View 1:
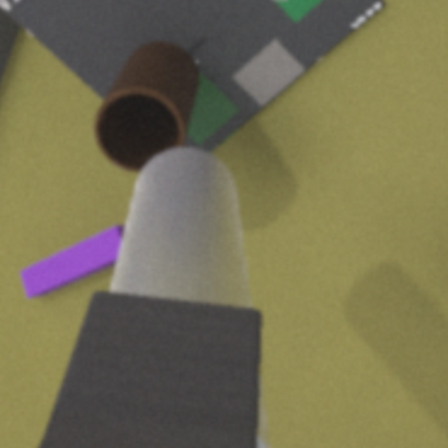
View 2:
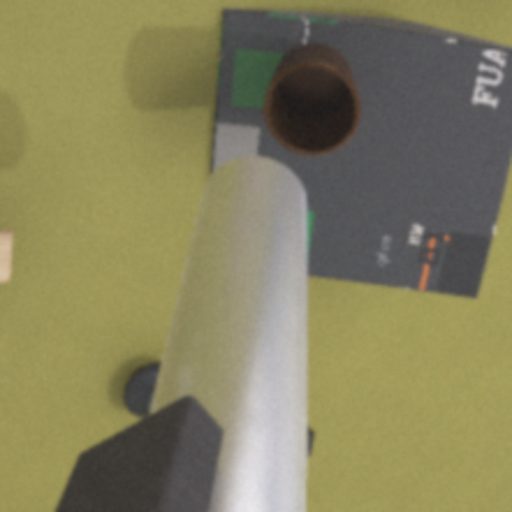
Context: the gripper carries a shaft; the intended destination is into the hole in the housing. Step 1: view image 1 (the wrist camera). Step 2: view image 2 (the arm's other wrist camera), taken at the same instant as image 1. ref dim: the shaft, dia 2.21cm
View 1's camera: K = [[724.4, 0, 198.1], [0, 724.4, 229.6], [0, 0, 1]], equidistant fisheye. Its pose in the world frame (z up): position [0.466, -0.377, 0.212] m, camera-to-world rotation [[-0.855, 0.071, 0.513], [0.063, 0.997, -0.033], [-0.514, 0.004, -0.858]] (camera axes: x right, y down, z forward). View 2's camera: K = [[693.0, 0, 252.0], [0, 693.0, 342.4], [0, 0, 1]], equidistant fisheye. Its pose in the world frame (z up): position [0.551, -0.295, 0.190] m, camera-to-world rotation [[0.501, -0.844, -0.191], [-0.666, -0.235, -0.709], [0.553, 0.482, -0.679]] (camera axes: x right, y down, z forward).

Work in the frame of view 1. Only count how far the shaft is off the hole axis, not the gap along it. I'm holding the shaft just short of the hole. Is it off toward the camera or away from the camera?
It's off toward the camera.
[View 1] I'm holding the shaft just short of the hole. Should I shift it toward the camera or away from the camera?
I should shift it away from the camera.
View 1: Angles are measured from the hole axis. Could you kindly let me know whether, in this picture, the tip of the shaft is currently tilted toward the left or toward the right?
The tip is tilted toward the left.
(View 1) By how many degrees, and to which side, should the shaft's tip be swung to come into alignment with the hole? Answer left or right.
2 degrees, right
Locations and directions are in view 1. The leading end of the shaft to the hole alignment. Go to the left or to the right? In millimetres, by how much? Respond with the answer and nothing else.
Left, 15 mm
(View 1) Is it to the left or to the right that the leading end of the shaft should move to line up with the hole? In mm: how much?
Left, 15 mm
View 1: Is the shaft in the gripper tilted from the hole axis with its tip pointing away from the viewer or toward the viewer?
Away
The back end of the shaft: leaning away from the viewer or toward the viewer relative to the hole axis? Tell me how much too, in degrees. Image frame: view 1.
Toward, 10°
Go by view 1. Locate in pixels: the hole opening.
(138, 132)
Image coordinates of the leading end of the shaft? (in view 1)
(185, 196)
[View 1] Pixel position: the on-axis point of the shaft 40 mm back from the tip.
(181, 278)
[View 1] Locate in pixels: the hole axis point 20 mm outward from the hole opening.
(125, 165)
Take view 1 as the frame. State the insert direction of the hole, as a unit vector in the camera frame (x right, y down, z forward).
[0.09, -0.52, 0.85]
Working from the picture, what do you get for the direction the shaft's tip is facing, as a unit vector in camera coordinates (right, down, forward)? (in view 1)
[0.00, -0.39, 0.92]
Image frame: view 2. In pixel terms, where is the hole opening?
(312, 110)
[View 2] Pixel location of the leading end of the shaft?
(253, 203)
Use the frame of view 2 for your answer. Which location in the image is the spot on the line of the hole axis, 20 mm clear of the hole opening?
(311, 128)
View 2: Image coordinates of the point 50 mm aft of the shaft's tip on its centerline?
(234, 366)
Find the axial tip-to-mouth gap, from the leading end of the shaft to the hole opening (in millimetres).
38 mm
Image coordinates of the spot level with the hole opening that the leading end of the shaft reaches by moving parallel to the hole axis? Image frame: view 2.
(266, 154)
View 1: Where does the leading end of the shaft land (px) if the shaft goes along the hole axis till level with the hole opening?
(201, 127)
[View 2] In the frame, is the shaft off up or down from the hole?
down
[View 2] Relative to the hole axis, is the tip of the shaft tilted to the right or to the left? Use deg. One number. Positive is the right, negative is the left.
-2
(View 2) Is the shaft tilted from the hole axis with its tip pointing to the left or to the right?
Left
